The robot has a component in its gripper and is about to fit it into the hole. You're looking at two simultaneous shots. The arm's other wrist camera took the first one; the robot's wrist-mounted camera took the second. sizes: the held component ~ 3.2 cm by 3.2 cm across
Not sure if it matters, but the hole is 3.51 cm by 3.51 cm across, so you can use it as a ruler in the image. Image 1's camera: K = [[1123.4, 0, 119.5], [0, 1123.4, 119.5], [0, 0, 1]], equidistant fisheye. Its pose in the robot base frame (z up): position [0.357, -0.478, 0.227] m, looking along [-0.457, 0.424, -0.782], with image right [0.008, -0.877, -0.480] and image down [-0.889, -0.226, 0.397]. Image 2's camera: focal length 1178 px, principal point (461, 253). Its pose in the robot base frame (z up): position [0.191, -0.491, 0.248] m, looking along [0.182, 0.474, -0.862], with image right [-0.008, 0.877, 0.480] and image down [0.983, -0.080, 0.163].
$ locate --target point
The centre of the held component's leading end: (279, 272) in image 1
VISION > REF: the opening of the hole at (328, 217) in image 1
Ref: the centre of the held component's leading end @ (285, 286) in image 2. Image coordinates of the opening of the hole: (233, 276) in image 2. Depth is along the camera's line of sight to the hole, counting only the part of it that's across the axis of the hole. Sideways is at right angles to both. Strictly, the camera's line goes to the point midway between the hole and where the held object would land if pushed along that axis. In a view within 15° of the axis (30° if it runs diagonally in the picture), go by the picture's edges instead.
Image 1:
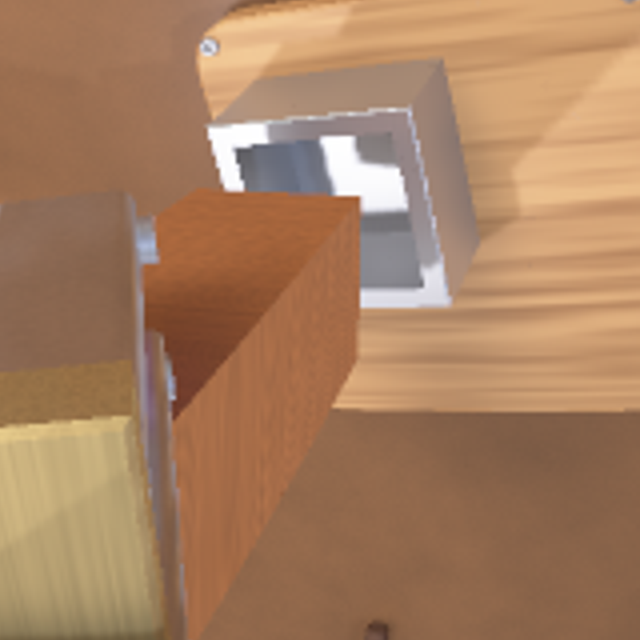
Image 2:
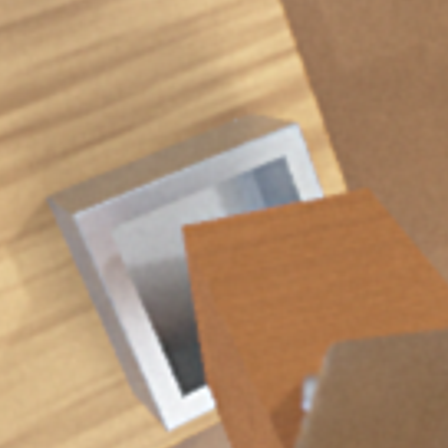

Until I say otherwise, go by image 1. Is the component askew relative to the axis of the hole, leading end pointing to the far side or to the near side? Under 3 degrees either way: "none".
Far side
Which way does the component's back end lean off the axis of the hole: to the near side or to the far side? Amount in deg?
Near side, 16.4 degrees
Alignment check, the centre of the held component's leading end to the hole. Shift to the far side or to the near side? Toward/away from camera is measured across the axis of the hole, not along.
Near side
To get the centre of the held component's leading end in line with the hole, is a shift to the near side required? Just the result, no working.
Yes
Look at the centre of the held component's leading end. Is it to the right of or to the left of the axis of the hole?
Left
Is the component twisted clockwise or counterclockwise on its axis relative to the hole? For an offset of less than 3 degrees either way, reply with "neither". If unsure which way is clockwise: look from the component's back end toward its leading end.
Clockwise
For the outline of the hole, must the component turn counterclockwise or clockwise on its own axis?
Counterclockwise
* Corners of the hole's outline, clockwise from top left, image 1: (231, 146), (391, 132), (425, 288), (272, 292)
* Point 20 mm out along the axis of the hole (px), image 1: (293, 266)
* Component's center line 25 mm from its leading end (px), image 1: (242, 313)
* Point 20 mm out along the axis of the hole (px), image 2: (270, 297)
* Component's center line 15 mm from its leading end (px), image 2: (309, 327)
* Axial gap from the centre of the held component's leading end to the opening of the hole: 20.6 mm
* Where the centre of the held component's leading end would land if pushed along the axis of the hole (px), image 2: (246, 265)
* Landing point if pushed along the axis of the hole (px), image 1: (316, 221)
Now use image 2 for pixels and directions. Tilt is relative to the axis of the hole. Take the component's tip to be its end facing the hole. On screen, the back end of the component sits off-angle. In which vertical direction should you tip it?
Up
